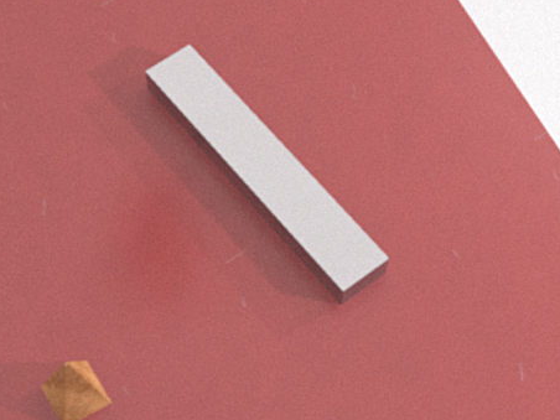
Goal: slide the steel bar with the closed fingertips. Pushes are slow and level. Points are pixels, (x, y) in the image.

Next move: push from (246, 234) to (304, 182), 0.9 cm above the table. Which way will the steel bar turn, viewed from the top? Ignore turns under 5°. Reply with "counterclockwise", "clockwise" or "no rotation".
counterclockwise
